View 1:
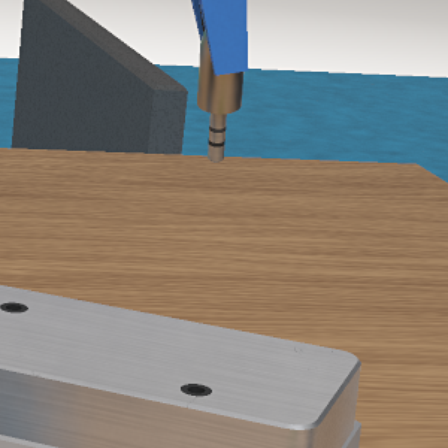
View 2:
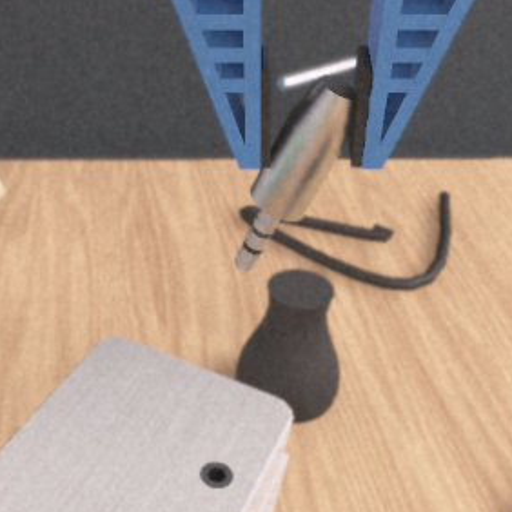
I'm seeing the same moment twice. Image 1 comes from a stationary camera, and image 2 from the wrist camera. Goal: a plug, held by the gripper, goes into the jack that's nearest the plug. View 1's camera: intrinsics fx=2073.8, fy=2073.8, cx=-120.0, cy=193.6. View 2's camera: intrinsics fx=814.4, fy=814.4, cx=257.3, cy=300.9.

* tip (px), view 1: (215, 159)
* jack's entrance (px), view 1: (196, 390)
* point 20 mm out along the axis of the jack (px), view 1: (203, 306)
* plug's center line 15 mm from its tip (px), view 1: (219, 99)
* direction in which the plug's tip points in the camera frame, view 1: [0.03, 0.85, 0.53]
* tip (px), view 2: (242, 266)
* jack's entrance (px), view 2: (216, 475)
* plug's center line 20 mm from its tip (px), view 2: (293, 171)
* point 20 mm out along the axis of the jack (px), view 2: (230, 406)
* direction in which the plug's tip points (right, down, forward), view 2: [-0.40, 0.69, 0.60]
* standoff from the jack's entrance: 52.9 mm
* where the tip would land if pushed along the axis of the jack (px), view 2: (203, 473)
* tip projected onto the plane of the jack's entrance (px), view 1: (195, 385)

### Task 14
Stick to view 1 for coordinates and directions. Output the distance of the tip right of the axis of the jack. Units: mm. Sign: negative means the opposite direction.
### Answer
-0.2

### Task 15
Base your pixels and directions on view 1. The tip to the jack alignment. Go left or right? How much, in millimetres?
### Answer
right, 0.2 mm

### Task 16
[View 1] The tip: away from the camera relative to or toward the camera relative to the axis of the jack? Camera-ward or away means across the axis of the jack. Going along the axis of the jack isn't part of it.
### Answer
away

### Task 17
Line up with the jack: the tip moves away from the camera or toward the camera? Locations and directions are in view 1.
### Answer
toward

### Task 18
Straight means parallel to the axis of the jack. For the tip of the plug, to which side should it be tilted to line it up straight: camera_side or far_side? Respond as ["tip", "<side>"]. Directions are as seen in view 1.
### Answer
["tip", "camera_side"]

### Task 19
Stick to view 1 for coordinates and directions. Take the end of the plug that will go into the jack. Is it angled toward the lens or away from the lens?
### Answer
Away from the lens
